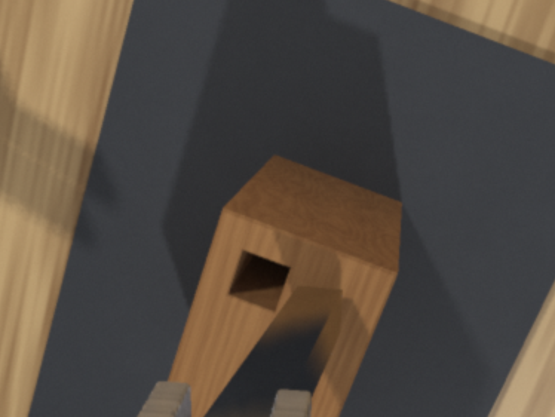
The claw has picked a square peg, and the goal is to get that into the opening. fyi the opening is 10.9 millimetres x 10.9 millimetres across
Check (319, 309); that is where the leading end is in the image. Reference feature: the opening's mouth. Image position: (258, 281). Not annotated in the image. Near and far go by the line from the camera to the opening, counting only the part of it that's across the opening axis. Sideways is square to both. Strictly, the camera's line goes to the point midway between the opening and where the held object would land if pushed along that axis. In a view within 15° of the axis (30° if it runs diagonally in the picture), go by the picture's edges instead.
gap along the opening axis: 4.0 mm
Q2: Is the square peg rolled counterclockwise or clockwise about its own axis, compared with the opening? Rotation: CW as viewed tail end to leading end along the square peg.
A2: counterclockwise
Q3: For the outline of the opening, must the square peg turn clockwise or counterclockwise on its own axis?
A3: clockwise
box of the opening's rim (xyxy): [227, 250, 290, 312]
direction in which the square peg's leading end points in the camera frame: [0.15, -0.26, 0.95]
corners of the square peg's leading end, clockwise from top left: (297, 285), (342, 289), (340, 332), (296, 328)
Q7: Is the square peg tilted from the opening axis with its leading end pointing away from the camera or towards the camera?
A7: away
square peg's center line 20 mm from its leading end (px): (301, 341)
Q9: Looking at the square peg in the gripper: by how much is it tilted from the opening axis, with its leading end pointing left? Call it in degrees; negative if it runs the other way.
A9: -4
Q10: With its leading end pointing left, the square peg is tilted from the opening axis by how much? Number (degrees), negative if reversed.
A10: -4
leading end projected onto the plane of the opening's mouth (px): (321, 302)
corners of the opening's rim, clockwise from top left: (242, 250), (290, 268), (274, 312), (227, 294)
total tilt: 5°
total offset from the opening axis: 14.3 mm
